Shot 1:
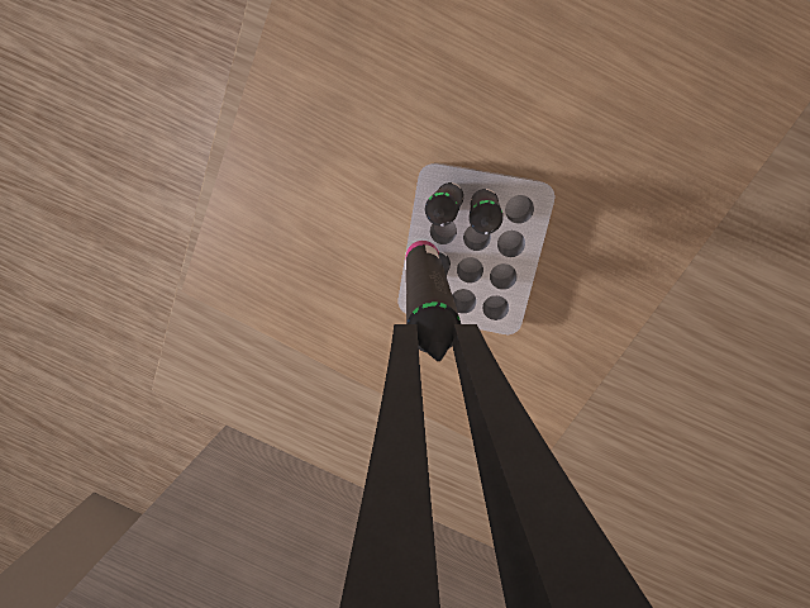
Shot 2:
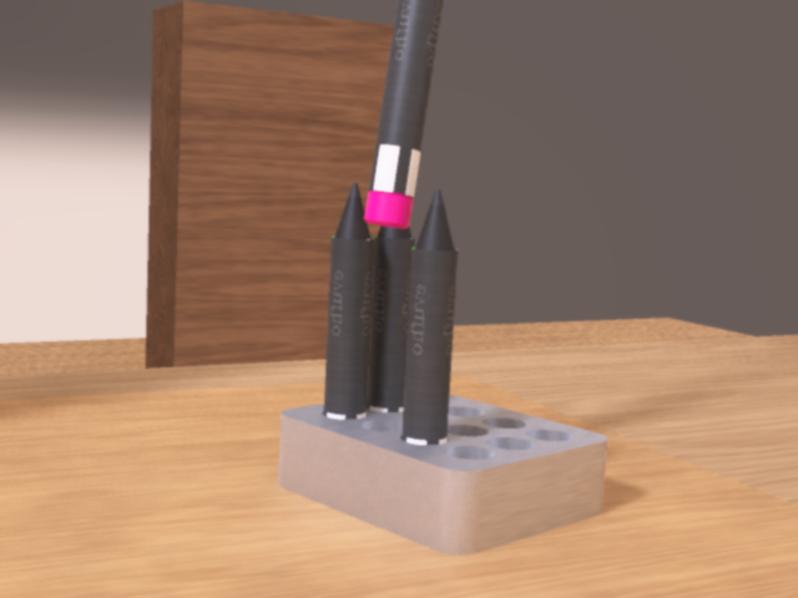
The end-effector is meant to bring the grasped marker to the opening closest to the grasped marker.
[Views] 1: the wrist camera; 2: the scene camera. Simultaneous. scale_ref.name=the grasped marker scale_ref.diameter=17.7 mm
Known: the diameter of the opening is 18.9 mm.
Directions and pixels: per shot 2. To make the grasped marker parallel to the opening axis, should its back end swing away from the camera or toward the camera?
toward

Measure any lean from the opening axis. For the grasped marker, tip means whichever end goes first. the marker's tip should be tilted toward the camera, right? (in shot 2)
no

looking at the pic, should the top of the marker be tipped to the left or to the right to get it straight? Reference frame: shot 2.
left

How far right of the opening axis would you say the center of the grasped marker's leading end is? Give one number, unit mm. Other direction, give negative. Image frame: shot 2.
-2.7

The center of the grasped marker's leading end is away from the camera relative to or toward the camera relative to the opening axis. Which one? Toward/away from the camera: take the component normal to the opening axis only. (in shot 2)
toward

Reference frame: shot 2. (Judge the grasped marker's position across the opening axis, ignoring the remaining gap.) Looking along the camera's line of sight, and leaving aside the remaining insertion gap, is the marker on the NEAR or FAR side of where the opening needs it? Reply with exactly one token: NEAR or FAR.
NEAR
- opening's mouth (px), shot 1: (443, 231)
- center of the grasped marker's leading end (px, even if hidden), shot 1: (422, 256)
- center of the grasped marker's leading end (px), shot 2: (386, 225)
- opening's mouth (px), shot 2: (383, 425)
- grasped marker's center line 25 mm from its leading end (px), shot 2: (396, 162)
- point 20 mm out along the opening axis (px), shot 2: (385, 377)
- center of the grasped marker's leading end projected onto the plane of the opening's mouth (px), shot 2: (376, 428)
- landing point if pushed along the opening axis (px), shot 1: (435, 231)

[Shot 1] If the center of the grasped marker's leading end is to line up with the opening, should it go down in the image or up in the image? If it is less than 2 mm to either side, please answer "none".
none
